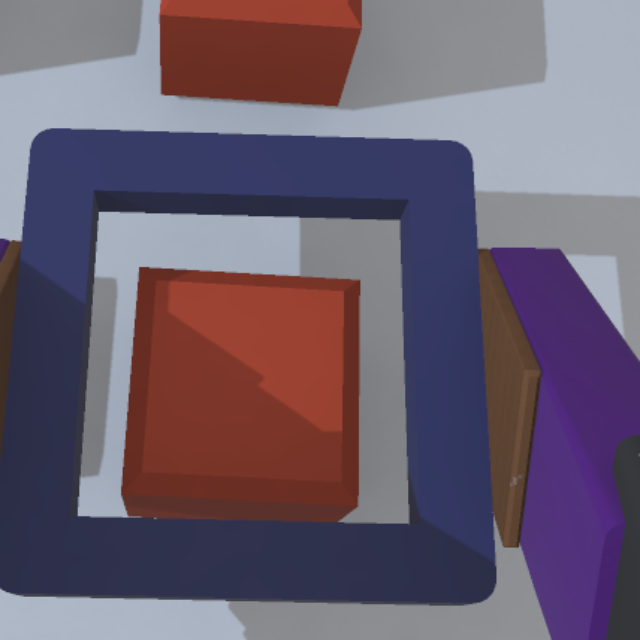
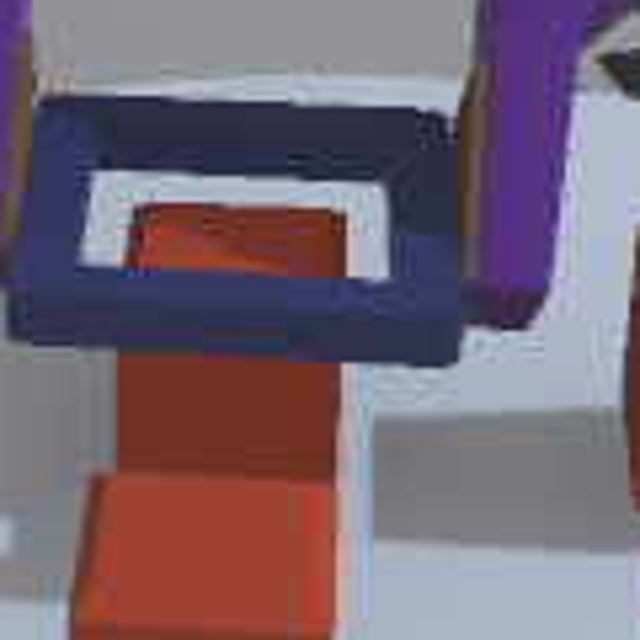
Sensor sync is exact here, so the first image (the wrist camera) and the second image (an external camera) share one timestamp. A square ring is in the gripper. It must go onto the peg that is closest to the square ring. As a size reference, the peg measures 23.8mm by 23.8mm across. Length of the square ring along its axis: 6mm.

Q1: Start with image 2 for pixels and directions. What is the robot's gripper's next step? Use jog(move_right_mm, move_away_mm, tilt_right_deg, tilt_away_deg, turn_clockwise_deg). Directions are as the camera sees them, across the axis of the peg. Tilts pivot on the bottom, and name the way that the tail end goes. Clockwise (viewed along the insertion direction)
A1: jog(0.0, 1.3, -2, 0, 1)
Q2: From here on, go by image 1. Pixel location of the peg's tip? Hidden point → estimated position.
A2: (246, 378)
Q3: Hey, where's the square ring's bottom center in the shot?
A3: (246, 363)
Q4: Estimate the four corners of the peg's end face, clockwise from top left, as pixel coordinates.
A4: (156, 280), (343, 291), (341, 482), (142, 471)
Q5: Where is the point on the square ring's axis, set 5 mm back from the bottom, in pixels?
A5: (248, 351)
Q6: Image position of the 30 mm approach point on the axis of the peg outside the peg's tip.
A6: (269, 295)
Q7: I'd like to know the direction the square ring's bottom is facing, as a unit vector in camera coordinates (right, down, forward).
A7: [-0.03, 0.37, 0.93]
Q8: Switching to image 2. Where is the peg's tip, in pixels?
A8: (234, 248)
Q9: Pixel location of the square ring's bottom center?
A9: (234, 247)
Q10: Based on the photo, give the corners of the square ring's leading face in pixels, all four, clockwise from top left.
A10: (37, 139), (445, 158), (461, 371), (3, 345)
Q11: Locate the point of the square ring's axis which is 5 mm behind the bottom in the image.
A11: (237, 206)
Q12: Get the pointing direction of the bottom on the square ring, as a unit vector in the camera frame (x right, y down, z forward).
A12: [0.03, 0.86, 0.51]
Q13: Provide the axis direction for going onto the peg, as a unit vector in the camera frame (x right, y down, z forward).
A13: [0.06, 0.86, 0.50]
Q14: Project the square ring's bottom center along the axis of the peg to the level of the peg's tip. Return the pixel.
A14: (234, 254)
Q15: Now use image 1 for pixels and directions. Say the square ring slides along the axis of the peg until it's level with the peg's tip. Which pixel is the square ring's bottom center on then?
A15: (246, 365)
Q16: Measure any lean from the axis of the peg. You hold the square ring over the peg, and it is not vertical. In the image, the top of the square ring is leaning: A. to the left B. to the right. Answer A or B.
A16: A
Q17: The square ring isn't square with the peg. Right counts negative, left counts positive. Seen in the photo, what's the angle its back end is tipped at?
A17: 2°
